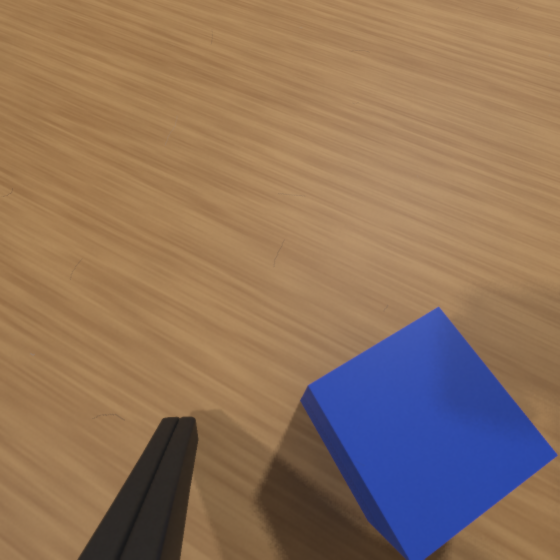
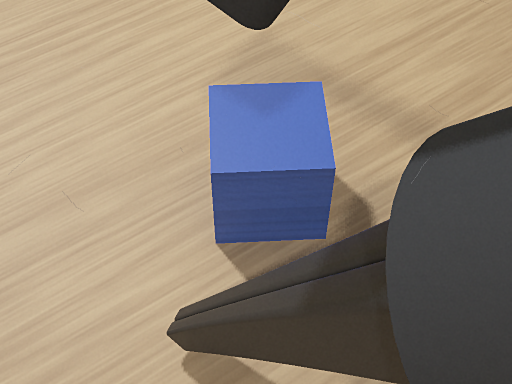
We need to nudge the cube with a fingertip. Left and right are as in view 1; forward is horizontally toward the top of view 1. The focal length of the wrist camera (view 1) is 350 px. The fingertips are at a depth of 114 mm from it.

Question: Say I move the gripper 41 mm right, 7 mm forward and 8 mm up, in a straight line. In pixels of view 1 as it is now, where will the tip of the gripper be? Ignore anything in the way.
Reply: [309, 399]

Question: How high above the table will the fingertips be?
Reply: 14 mm

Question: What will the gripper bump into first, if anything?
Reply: The cube

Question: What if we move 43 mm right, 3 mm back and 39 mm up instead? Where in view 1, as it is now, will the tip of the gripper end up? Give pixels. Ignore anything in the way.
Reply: [330, 435]
